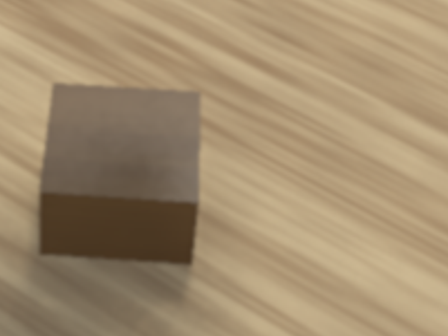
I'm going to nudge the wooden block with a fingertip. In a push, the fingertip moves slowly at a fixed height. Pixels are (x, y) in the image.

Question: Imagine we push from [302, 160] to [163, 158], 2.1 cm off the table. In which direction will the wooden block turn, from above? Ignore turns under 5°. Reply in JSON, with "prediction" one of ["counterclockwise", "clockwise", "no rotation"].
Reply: {"prediction": "no rotation"}
